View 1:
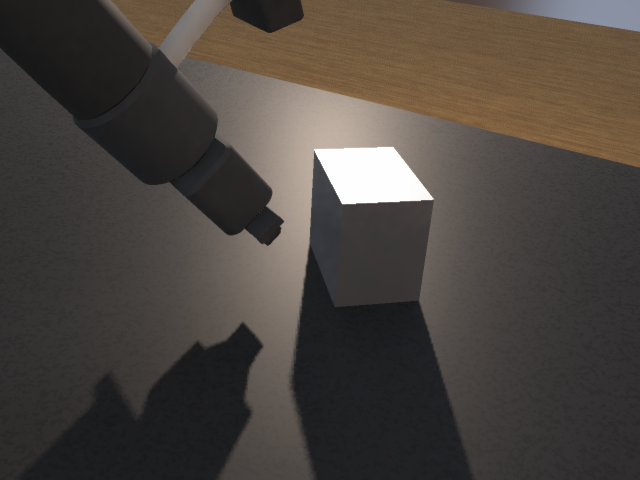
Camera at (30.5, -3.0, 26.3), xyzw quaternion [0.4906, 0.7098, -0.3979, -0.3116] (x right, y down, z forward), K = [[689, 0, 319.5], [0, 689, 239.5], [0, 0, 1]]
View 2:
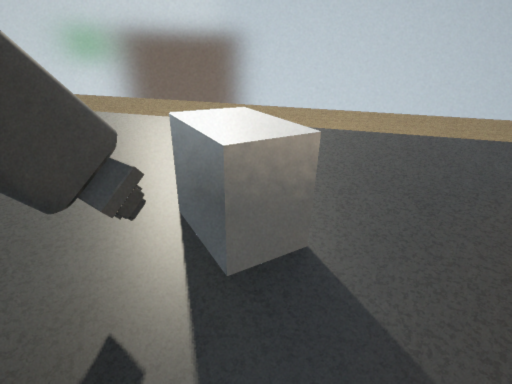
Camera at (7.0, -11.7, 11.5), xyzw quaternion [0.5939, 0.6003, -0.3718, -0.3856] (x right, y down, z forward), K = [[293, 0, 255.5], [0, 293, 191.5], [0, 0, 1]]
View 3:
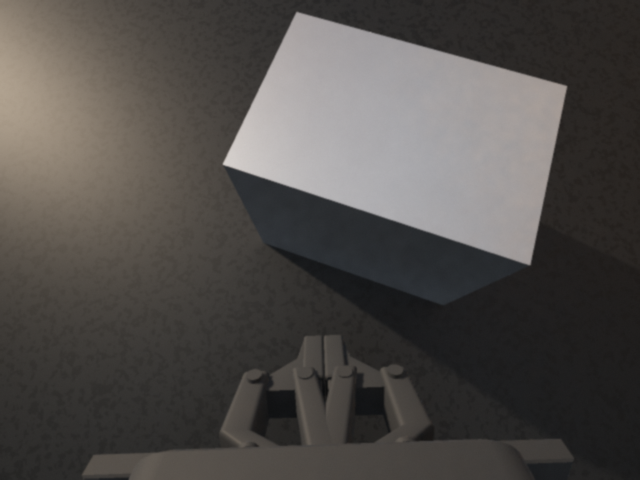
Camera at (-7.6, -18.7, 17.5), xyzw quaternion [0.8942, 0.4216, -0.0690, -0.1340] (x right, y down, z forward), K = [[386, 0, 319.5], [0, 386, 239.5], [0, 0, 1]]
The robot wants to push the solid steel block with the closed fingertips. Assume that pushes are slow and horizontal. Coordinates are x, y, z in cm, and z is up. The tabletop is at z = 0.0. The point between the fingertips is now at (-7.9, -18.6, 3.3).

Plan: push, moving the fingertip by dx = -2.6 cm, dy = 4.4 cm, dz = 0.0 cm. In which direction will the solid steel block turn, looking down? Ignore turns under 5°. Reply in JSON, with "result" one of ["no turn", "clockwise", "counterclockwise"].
{"result": "no turn"}
